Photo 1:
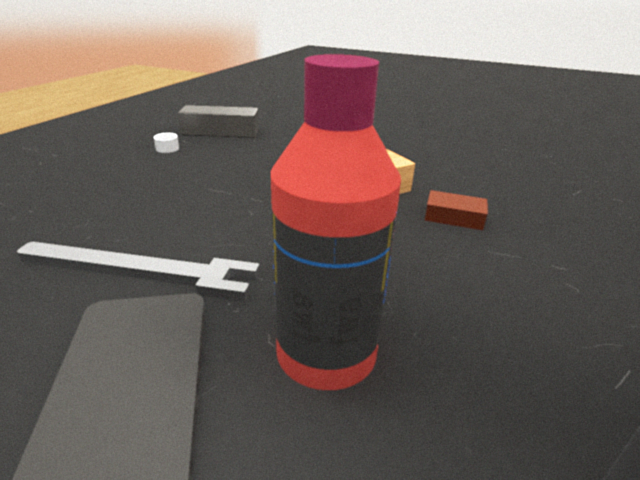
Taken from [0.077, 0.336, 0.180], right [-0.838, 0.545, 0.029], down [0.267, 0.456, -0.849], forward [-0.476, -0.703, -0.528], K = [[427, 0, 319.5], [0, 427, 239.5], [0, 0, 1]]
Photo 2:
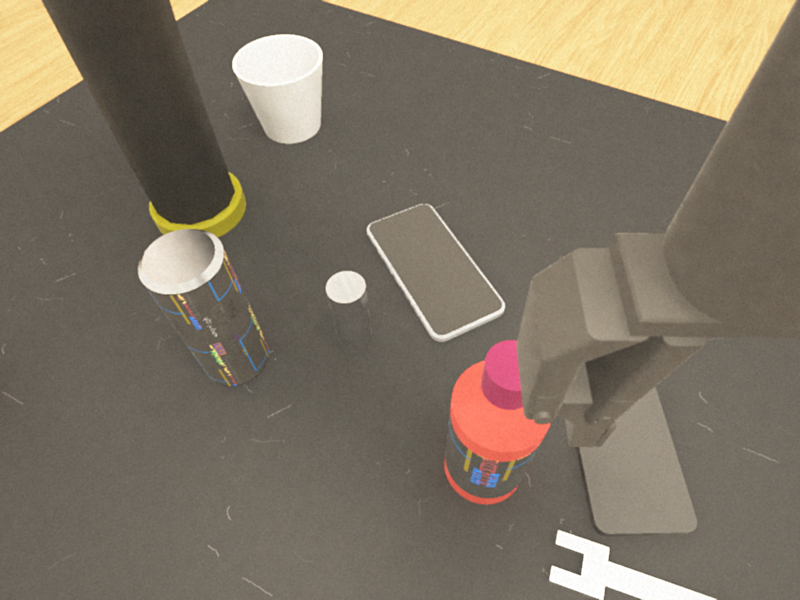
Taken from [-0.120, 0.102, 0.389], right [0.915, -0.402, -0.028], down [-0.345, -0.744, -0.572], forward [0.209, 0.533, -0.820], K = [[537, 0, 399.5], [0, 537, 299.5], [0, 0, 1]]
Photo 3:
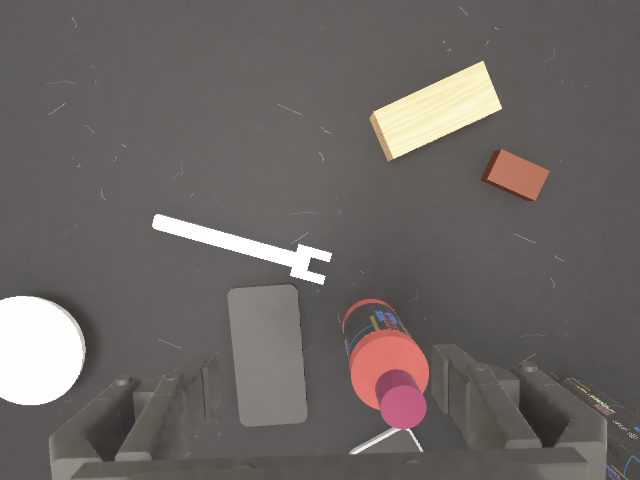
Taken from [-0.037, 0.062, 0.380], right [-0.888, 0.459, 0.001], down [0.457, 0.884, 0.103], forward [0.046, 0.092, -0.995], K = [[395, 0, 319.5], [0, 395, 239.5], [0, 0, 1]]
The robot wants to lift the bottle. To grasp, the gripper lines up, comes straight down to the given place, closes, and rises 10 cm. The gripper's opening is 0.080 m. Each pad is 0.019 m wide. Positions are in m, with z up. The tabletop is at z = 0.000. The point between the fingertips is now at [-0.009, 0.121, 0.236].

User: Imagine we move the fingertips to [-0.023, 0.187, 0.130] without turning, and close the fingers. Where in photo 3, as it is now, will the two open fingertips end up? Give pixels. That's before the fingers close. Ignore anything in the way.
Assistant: [327, 380] and [448, 376]

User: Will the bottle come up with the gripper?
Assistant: Yes

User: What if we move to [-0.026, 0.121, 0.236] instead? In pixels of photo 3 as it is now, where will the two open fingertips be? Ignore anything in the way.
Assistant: [259, 356] and [471, 349]

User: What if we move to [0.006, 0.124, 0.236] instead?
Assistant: [189, 399] and [399, 392]

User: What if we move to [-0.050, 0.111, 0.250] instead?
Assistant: [303, 315] and [540, 307]

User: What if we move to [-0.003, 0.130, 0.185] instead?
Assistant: [243, 353] and [399, 348]
